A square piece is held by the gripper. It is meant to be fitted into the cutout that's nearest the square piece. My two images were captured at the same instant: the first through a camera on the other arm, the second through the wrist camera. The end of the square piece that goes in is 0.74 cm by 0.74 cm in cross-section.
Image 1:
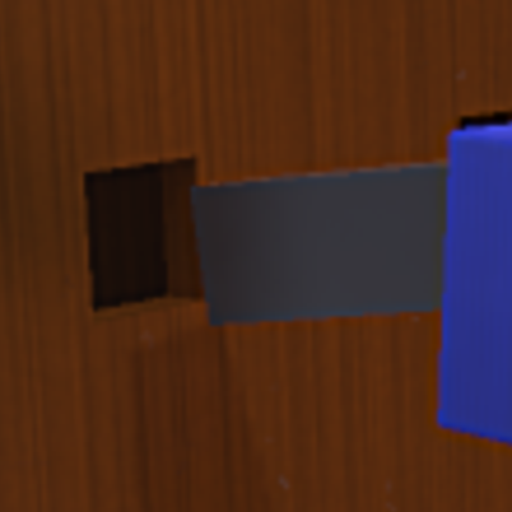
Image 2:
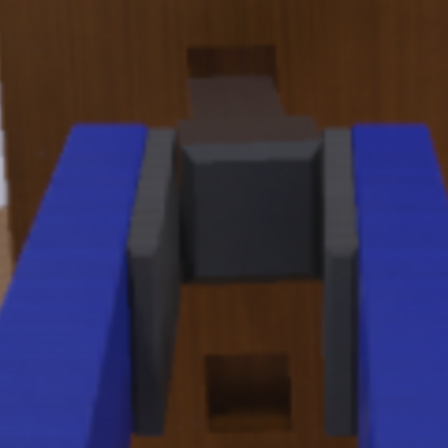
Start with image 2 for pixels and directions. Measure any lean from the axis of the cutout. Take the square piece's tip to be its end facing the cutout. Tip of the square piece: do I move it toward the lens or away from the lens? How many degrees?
Toward the lens, 9.0°

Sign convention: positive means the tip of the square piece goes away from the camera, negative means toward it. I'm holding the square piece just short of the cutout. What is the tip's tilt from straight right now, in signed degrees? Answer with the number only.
9.0

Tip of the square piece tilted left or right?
Left

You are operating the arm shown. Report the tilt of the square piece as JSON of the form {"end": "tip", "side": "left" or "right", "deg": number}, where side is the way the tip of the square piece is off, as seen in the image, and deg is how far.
{"end": "tip", "side": "left", "deg": 5.3}

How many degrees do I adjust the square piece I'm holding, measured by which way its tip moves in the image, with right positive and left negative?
5.3°
